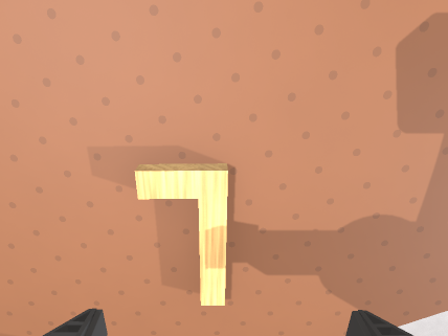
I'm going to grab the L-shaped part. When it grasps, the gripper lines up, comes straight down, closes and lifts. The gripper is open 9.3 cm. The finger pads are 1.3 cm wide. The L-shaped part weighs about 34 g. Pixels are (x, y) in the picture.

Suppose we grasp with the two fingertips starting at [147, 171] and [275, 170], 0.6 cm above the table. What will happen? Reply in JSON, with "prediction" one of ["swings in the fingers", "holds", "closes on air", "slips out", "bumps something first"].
{"prediction": "bumps something first"}
